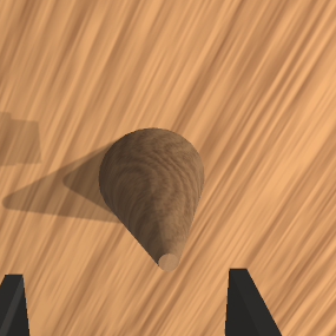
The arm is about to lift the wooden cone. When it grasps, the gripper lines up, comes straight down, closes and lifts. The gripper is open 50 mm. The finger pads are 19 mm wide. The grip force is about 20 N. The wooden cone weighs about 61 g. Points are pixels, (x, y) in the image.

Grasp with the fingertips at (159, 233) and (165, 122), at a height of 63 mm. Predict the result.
A finger hits the wooden cone on the way in.
